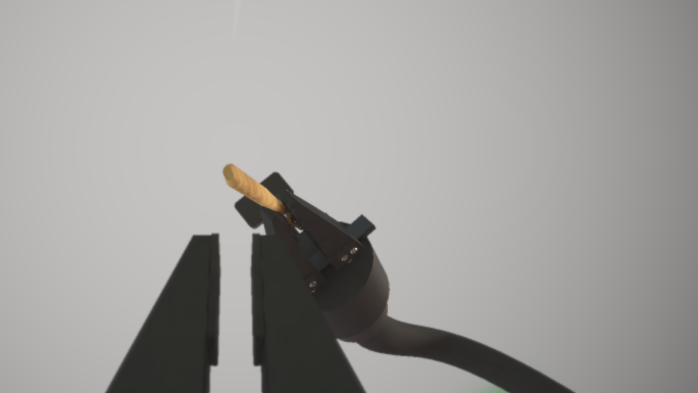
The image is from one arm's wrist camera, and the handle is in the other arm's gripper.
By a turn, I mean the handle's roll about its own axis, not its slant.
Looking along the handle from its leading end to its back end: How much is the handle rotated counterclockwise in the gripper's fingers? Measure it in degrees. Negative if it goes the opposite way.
-16.2
